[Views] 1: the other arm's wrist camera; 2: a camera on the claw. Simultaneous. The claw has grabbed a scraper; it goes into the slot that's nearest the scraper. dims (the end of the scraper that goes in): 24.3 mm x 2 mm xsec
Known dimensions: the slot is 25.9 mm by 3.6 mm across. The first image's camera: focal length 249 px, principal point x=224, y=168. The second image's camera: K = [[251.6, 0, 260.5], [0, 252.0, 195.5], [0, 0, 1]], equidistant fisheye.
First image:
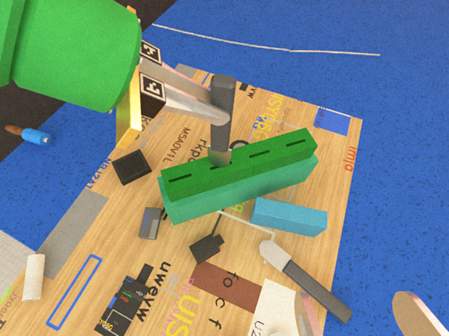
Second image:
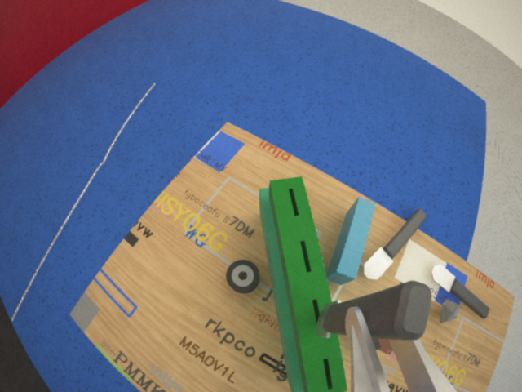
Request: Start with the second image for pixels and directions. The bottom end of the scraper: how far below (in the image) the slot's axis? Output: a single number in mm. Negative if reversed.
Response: 3
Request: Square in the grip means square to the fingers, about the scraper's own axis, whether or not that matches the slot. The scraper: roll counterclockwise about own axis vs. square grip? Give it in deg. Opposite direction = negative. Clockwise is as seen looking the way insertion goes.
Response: -21.9
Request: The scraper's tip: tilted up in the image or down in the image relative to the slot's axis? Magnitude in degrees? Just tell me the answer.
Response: 1.5 deg down
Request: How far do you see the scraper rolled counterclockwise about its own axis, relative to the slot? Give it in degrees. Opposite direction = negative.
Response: -30.6
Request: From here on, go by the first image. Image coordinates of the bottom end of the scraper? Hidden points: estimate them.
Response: x=218, y=166
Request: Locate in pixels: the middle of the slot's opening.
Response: x=221, y=165
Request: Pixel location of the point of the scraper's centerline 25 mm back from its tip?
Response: x=219, y=155
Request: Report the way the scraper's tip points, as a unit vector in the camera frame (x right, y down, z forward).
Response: [-0.05, 0.47, 0.88]
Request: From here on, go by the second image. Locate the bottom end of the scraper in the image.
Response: x=318, y=319
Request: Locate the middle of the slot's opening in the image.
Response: x=317, y=315
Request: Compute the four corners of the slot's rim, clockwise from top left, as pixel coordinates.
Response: x=312, y=299, x=316, y=298, x=322, y=331, x=318, y=332
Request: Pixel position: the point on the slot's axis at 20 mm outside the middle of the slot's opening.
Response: x=323, y=315
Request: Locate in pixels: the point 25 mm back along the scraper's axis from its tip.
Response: x=327, y=319
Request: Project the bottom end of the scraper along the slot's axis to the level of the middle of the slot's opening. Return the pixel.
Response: x=318, y=319
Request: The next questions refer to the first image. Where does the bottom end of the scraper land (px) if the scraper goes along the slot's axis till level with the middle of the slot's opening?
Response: x=218, y=166
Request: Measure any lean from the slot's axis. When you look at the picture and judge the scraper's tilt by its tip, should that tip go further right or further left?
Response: The tip should go further right.
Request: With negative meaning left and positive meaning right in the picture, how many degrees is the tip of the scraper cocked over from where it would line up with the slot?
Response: -1.6°
